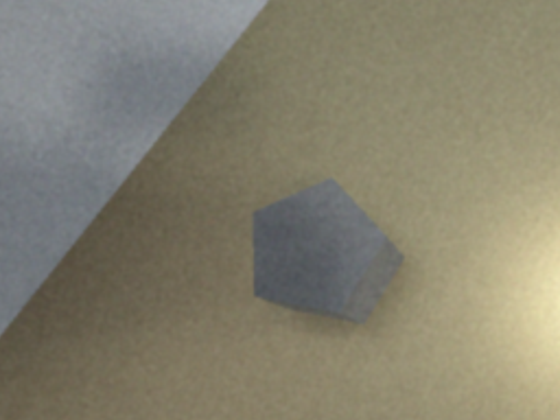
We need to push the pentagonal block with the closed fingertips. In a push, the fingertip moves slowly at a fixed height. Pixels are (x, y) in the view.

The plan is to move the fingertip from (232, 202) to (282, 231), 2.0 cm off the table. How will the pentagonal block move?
It slides along with almost no turn.

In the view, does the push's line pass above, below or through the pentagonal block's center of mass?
Through it
